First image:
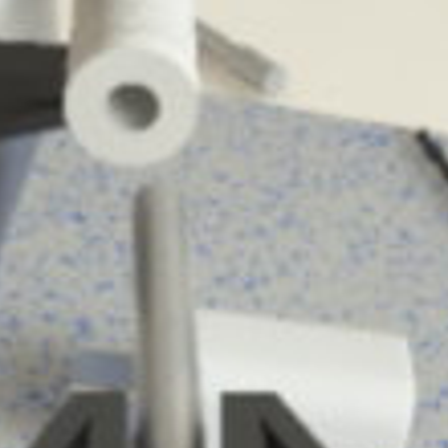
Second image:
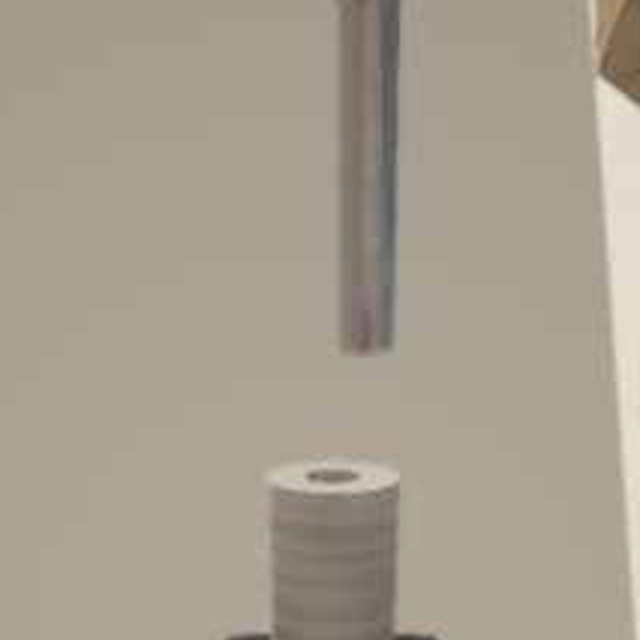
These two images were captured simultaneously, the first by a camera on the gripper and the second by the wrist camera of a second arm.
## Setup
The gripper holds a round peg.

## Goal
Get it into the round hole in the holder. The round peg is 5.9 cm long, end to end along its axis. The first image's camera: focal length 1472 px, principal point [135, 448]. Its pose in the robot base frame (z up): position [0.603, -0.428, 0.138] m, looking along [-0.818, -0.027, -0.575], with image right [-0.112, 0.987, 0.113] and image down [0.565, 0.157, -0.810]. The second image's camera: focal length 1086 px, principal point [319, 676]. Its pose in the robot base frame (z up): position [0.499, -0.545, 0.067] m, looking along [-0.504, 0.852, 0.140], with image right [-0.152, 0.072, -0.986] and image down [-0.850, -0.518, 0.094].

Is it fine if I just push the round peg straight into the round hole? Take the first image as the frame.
Not yet. Move the round peg 2.8 mm left and 3.4 mm towards the camera. Then slide it straight in.

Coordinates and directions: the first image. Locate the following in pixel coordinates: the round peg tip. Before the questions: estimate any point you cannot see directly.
[160, 201]

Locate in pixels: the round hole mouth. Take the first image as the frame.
[131, 108]

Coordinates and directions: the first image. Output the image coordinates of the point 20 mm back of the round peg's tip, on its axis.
[165, 329]

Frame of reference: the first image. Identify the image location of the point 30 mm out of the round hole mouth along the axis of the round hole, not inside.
[131, 286]

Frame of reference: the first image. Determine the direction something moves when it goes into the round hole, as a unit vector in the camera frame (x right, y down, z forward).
[0.00, -0.69, 0.72]

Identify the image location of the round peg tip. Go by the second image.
[366, 353]

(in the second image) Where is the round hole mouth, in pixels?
[333, 476]

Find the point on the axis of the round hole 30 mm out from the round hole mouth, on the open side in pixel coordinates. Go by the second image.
[334, 153]

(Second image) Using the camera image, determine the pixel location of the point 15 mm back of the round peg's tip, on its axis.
[367, 190]

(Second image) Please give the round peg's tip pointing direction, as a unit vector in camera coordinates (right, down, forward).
[0.01, 0.92, 0.39]

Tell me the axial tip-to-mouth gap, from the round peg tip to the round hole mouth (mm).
11.9

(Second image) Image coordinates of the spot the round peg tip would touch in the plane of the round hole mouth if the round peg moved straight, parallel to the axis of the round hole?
[364, 469]

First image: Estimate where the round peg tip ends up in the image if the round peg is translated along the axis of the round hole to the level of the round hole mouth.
[158, 136]
